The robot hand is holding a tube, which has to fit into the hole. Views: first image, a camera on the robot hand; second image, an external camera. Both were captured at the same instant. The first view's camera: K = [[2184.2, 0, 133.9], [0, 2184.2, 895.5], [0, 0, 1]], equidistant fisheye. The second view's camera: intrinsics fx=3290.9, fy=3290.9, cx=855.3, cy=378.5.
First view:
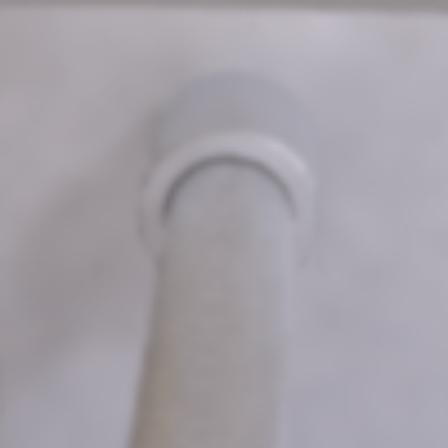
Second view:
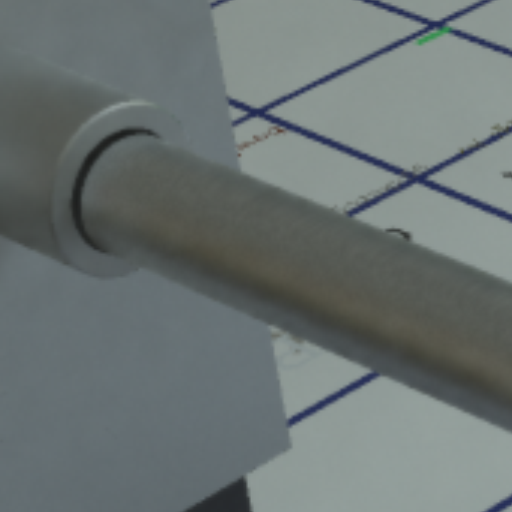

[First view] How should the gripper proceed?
It's lined up and straight, so push it straight in.
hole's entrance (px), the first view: (228, 216)
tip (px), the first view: (229, 221)
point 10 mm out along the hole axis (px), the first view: (225, 243)
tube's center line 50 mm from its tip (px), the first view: (213, 384)
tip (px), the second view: (132, 194)
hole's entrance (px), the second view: (125, 191)
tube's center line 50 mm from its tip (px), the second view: (412, 314)
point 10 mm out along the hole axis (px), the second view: (177, 213)
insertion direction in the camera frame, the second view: [-0.76, -0.30, 0.58]
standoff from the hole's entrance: 1.0 mm
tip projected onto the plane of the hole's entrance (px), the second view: (126, 192)
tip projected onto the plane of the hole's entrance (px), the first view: (230, 218)
